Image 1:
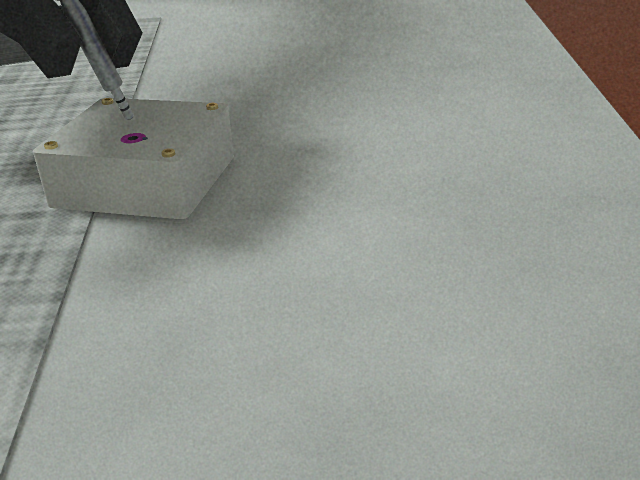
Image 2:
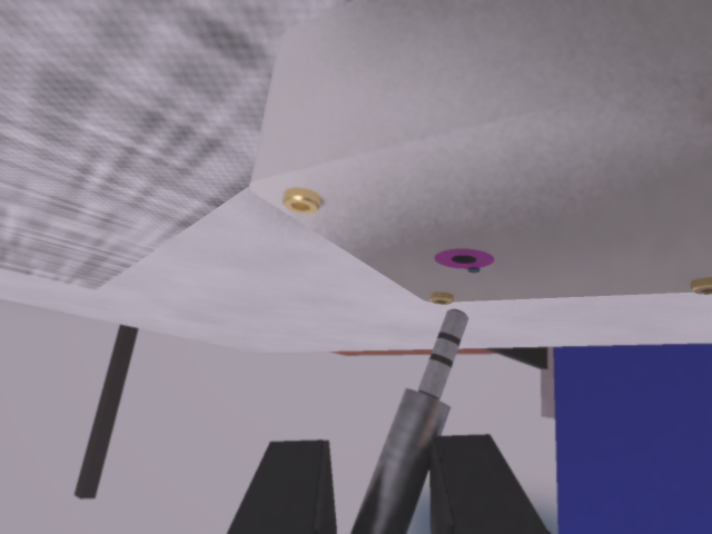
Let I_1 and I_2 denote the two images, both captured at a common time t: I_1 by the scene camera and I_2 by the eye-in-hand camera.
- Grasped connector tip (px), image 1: (130, 117)
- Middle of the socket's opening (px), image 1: (133, 138)
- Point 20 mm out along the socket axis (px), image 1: (122, 86)
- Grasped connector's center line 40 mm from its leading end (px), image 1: (77, 18)
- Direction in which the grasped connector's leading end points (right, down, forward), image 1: [0.25, 0.69, 0.68]
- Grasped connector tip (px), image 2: (458, 312)
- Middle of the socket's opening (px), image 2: (463, 259)
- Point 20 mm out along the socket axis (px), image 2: (459, 388)
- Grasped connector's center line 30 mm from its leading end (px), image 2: (387, 509)
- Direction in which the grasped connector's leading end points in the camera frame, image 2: [0.39, -0.87, 0.28]
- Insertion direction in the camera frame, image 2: [0.11, -0.94, 0.31]
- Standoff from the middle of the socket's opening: 8 mm
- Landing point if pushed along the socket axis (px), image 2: (460, 261)
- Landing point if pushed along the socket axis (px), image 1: (134, 139)

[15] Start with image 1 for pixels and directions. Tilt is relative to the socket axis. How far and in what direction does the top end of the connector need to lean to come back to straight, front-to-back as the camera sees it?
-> 8° away from the camera

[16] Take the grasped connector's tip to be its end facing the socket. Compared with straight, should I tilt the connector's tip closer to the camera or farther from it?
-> Closer to the camera.

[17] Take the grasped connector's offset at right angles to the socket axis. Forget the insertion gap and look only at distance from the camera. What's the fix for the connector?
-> Move it away from the camera.

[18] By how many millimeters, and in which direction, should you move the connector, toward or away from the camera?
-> 1 mm away from the camera

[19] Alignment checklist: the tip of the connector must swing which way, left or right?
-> left

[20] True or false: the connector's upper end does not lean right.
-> true

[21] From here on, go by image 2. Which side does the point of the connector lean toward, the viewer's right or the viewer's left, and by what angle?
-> The viewer's right, 17°

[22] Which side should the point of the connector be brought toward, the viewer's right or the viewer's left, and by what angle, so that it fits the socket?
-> The viewer's left, 17°
